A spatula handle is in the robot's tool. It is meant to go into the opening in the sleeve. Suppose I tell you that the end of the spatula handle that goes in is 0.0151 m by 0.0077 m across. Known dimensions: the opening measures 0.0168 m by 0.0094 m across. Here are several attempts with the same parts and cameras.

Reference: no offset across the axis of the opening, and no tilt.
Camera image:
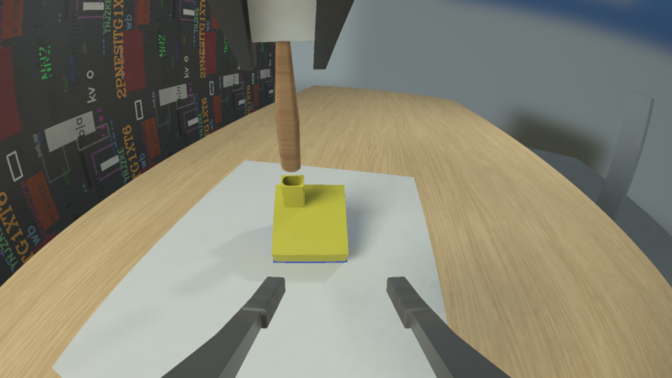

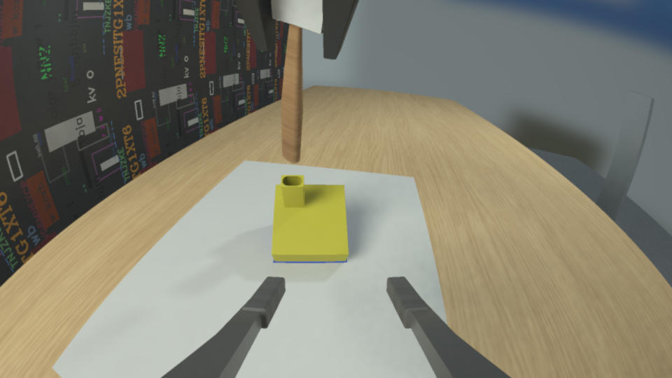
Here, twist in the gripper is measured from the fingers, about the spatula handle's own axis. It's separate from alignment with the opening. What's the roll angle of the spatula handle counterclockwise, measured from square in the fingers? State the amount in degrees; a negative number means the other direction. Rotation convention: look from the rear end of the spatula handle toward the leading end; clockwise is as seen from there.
-16

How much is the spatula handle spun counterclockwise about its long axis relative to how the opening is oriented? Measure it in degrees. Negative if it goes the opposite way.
-33

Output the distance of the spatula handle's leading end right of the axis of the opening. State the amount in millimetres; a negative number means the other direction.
+0.5

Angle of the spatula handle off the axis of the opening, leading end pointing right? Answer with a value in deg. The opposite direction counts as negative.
-3

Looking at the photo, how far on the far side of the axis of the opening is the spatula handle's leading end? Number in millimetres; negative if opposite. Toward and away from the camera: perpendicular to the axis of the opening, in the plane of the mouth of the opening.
+4.7

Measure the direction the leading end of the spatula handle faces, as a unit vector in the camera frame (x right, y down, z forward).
[-0.14, 0.50, 0.86]

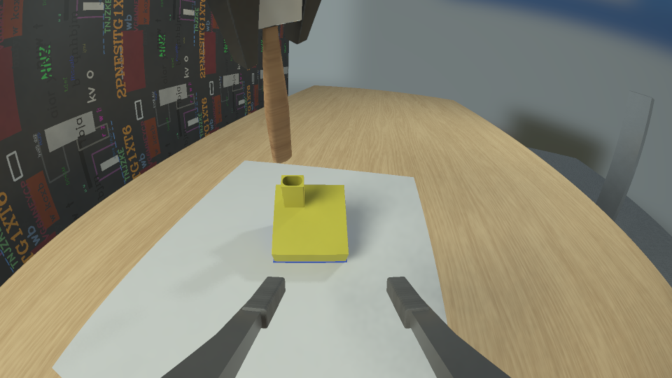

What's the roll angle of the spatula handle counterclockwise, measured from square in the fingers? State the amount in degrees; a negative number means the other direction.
-23

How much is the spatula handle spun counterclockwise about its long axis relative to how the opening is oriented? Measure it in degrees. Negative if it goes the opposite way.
+25

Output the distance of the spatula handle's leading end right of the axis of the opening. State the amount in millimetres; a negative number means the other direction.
-5.8

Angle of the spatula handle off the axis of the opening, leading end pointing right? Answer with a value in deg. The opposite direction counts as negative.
0

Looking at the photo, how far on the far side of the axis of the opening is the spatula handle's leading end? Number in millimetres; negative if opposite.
+3.5

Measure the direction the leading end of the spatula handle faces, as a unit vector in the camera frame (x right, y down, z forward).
[-0.09, 0.47, 0.88]

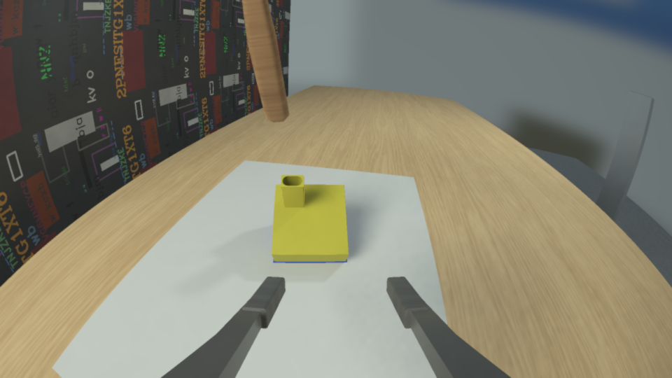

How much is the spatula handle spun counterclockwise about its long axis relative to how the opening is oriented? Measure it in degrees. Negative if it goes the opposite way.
0

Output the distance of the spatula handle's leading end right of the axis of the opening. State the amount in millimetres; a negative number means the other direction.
-5.5

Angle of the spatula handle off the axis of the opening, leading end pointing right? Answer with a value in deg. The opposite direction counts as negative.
+5

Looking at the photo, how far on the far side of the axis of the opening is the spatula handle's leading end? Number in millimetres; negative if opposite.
+2.8

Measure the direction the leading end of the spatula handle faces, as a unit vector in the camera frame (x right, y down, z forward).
[0.02, 0.55, 0.83]

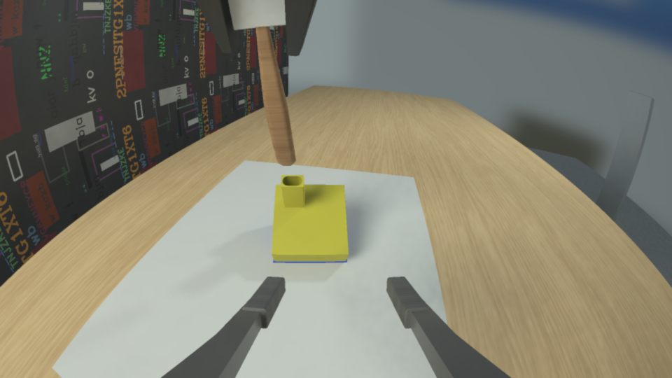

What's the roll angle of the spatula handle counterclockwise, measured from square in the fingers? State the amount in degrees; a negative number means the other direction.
+6

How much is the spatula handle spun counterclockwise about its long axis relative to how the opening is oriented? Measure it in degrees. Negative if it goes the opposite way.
-2

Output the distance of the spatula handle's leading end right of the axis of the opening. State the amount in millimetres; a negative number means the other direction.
-2.8

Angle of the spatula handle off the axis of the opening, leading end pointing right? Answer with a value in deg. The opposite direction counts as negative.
+4

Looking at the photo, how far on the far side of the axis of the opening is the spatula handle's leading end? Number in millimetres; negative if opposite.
+4.1

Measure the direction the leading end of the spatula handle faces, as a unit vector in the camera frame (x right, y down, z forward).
[-0.01, 0.56, 0.83]
